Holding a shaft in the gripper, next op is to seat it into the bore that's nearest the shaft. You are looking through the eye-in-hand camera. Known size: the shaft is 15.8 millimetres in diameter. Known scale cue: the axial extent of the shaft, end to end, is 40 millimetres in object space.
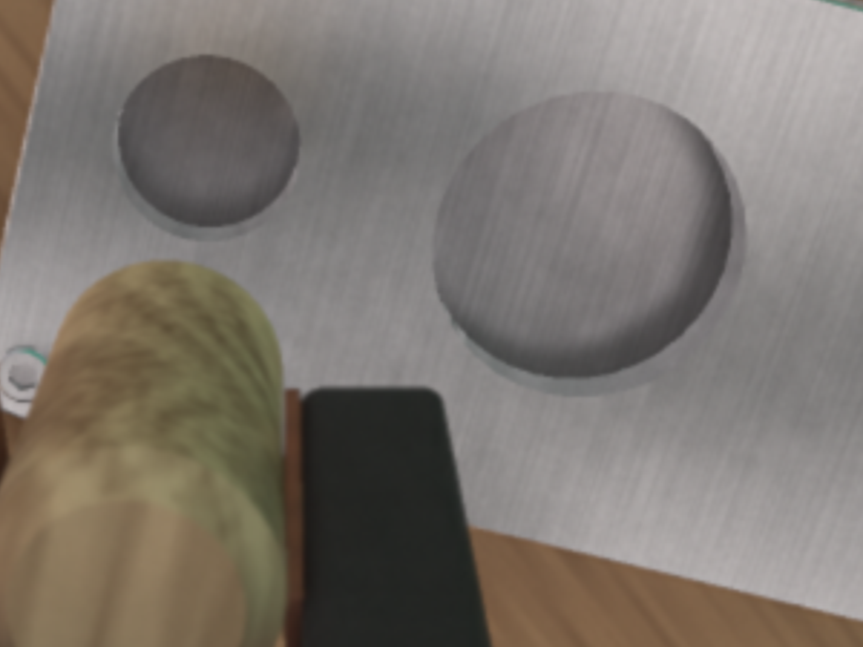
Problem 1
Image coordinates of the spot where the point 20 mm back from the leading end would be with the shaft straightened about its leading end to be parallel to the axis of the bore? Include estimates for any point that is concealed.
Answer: (150, 465)

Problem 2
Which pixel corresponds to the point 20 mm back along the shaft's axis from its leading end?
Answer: (151, 466)

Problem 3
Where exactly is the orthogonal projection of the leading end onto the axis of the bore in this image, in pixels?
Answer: (170, 351)

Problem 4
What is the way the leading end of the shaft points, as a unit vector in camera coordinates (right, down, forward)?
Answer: [0.00, -0.35, 0.94]

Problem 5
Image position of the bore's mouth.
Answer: (207, 150)

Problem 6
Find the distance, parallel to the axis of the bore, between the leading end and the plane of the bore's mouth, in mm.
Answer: Hard to tell when looking along the axis: roughly 65 to 86 mm. A look from the side would settle it.

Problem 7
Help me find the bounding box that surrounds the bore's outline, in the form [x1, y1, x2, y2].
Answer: [113, 55, 300, 241]

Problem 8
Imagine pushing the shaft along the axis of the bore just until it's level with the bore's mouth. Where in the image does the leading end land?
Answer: (206, 158)

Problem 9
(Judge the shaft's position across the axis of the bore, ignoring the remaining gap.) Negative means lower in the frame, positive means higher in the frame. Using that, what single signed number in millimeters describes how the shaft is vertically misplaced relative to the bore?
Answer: -0.9 mm

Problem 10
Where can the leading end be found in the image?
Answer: (168, 363)

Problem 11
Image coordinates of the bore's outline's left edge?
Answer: (113, 150)

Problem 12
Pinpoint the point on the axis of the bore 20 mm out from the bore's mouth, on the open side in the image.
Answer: (199, 191)

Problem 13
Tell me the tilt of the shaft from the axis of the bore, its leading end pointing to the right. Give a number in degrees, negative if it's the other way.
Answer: 0

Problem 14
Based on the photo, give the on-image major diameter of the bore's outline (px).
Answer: 188

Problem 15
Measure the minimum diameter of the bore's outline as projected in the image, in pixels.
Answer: 184

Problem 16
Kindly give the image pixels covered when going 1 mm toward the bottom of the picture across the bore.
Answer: 9.5
